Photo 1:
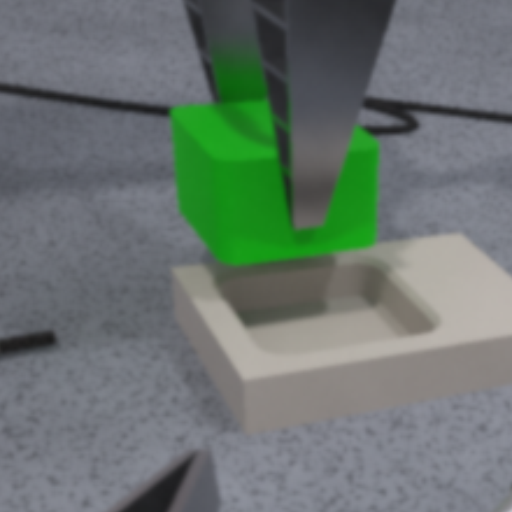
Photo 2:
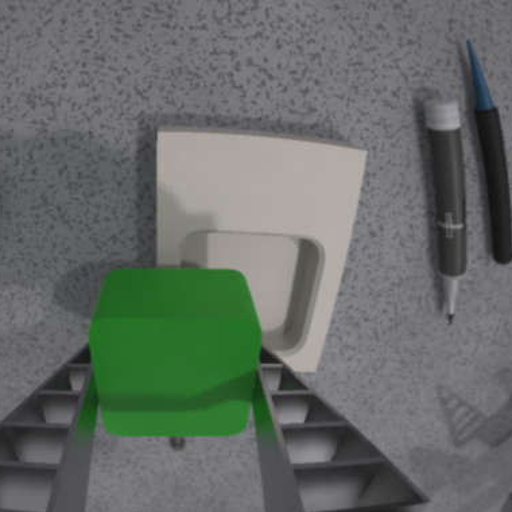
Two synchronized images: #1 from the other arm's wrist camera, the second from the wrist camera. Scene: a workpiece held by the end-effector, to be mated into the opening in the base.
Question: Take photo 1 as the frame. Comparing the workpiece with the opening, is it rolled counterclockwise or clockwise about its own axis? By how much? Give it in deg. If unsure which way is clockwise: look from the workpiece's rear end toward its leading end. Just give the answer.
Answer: 1° counterclockwise
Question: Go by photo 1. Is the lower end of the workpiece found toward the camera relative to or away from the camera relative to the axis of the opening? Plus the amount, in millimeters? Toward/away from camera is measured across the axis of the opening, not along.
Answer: 25.0 mm away
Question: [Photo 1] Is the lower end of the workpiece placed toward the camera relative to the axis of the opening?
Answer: no
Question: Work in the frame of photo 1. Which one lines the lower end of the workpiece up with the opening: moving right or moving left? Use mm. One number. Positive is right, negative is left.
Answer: 14.7
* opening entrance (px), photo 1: (325, 300)
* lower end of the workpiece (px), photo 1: (276, 224)
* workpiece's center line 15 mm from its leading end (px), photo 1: (275, 177)
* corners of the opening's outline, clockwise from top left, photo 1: (212, 275), (372, 255), (444, 327), (268, 355)
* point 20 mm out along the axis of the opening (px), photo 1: (325, 238)
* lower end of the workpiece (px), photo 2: (175, 329)
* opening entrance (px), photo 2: (247, 300)
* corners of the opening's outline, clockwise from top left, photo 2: (181, 234), (324, 241), (298, 354), (178, 352)
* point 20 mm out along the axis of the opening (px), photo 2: (255, 328)
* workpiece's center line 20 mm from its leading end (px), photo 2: (175, 363)
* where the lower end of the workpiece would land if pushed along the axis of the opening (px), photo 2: (175, 310)
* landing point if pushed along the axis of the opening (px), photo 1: (277, 264)
